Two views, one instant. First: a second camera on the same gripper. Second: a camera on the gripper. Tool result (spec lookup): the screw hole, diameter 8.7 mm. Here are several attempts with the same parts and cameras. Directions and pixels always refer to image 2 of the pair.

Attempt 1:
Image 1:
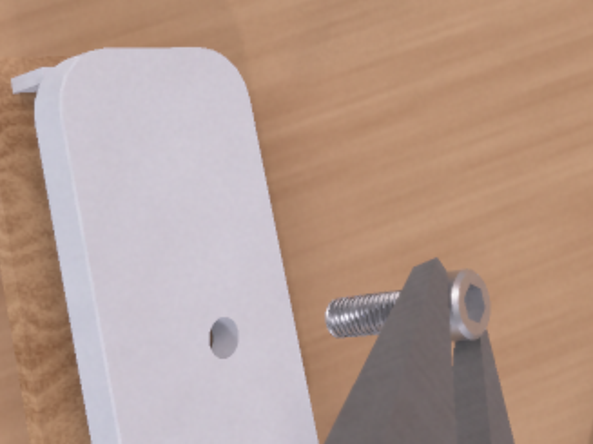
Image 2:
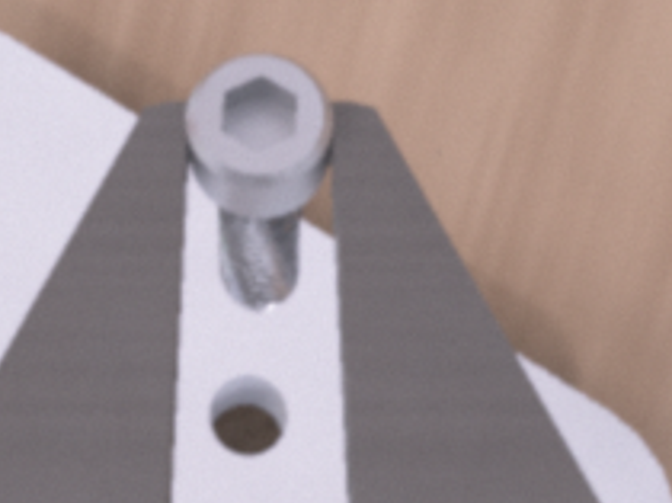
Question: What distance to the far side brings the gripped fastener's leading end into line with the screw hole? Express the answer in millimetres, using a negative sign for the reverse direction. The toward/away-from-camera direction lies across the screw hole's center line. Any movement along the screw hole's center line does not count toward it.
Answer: -2
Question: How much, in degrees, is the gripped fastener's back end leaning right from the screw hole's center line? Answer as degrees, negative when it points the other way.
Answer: -2
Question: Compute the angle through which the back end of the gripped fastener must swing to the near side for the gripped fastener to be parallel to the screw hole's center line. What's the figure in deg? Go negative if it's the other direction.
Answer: -2

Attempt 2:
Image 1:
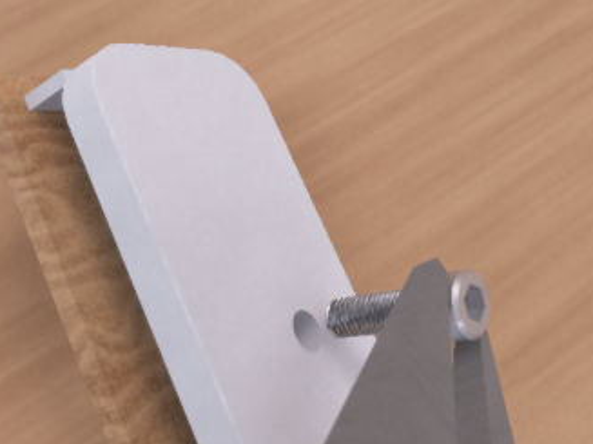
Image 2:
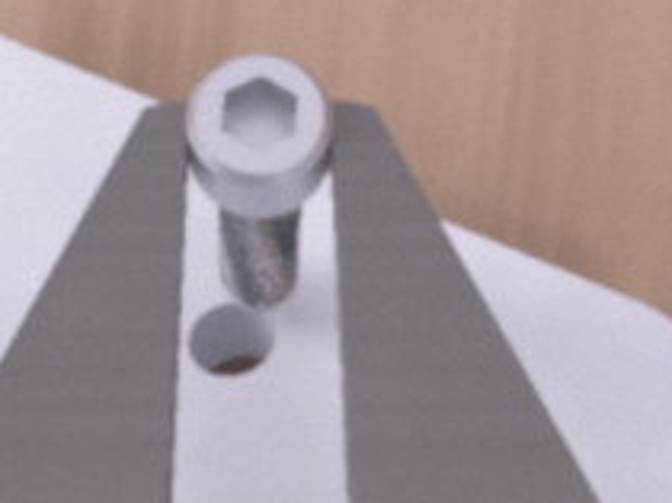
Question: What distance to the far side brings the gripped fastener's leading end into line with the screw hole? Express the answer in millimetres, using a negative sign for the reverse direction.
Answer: -3
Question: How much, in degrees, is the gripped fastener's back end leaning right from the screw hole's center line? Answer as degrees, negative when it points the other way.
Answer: 4
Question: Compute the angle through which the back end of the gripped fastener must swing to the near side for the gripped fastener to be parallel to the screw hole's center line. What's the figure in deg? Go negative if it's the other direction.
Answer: -19
